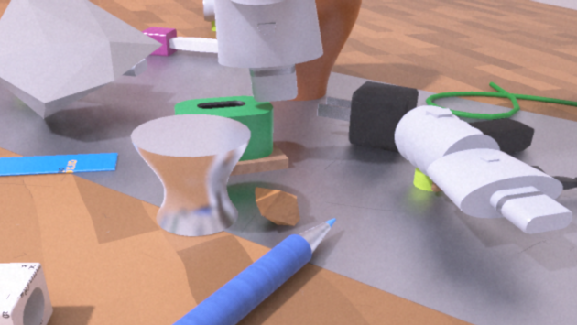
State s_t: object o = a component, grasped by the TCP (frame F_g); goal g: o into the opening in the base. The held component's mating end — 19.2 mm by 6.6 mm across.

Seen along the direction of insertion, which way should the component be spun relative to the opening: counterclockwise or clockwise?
It should be spun counterclockwise.

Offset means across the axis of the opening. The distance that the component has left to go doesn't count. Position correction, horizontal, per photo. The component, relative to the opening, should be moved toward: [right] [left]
Left

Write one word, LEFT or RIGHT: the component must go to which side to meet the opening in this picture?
LEFT

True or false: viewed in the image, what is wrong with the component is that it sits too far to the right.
True

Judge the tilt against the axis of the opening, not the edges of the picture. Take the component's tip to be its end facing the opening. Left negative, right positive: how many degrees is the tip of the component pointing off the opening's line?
7.1°

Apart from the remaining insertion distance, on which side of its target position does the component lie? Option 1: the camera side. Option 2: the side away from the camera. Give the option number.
1

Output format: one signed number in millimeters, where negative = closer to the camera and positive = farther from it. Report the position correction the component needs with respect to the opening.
4.5

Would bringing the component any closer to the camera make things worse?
Yes

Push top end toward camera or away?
away

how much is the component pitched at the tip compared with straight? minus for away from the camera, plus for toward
-13.6°
